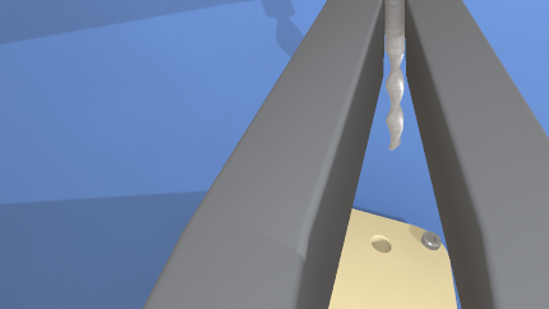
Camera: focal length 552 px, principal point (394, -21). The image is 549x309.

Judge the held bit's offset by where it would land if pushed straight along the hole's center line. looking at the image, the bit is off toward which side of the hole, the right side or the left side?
the left side
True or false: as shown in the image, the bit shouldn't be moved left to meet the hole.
True
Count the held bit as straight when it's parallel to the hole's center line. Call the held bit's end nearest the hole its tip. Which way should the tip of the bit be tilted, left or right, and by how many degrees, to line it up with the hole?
Left, 15 degrees
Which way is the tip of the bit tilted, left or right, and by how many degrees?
Right, 15 degrees
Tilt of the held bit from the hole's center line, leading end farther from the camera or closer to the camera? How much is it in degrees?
Farther, 17 degrees
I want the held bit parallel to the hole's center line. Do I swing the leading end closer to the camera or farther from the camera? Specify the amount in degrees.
Closer, 17 degrees
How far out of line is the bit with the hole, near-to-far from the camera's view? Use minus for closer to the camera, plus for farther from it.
-2.6 mm
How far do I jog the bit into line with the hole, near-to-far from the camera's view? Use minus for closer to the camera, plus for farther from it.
+2.6 mm
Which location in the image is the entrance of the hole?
(381, 243)
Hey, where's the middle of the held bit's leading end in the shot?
(394, 144)
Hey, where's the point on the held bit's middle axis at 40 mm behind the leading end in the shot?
(394, 16)
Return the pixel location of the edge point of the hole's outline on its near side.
(379, 250)
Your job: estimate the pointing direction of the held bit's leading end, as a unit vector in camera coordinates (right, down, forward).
[0.00, 0.88, 0.48]
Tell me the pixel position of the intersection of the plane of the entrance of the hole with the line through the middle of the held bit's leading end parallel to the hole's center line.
(358, 240)
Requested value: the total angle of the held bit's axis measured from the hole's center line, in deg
23 degrees
